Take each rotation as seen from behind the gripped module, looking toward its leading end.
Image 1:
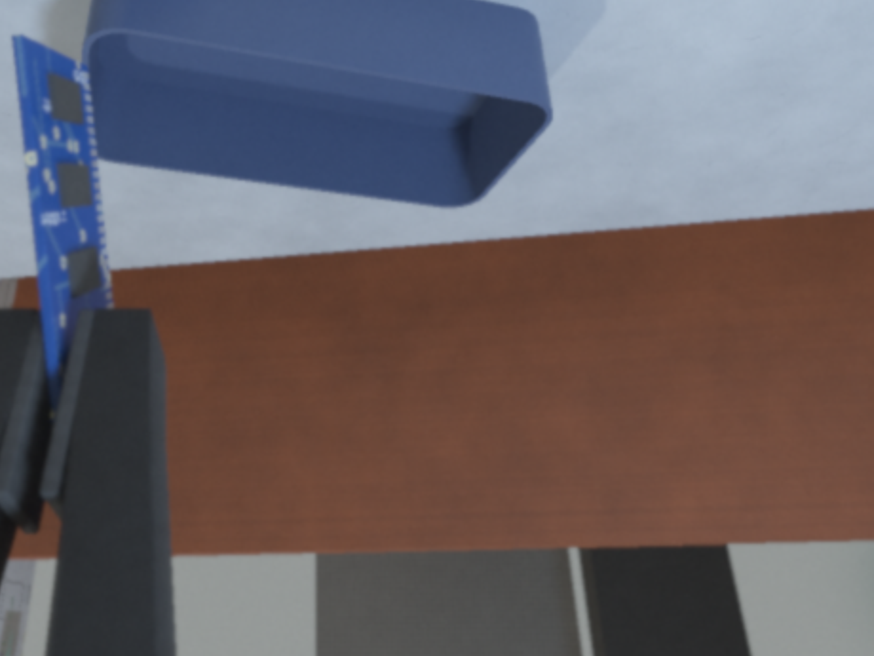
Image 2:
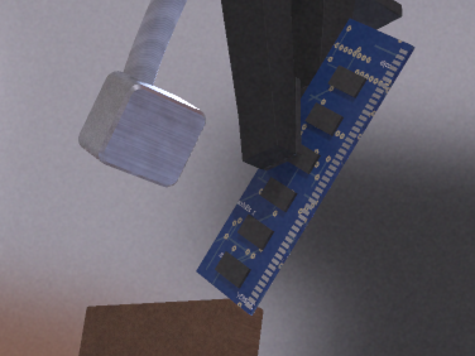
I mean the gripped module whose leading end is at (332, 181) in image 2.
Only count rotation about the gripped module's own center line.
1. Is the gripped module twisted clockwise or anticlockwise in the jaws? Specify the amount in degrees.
Anticlockwise, 6 degrees

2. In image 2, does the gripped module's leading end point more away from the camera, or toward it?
Toward
